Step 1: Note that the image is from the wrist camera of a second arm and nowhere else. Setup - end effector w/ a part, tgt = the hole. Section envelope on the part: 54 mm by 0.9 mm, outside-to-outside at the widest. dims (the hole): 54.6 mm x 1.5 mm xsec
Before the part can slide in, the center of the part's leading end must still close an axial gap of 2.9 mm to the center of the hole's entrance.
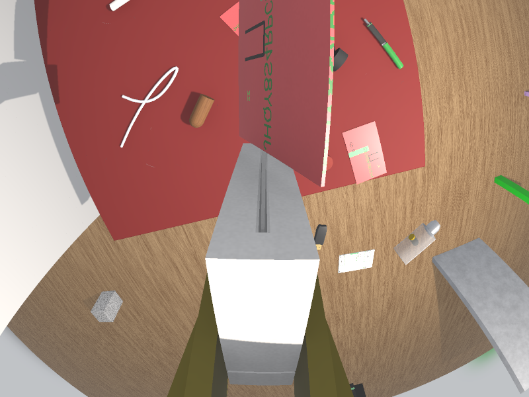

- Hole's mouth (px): [263, 173]
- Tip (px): [268, 153]
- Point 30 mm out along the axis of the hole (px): [265, 55]
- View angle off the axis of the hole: 70.0°
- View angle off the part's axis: 74.6°
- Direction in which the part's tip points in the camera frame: [-0.01, 0.90, 0.44]
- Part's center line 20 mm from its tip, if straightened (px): [270, 84]
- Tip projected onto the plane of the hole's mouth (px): [268, 163]
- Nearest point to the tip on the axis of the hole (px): [263, 163]

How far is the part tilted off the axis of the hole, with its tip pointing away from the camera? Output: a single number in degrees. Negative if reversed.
0.0

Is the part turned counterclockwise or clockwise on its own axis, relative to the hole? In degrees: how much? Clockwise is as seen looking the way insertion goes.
23.1° counterclockwise

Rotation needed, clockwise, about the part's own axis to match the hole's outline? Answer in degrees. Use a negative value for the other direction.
23.1

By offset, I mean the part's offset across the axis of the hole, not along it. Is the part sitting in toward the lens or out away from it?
out

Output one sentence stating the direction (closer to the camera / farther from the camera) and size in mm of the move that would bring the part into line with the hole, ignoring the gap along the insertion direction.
Move it 9 mm closer to the camera.

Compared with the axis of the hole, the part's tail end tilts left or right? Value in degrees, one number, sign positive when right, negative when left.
-0.3
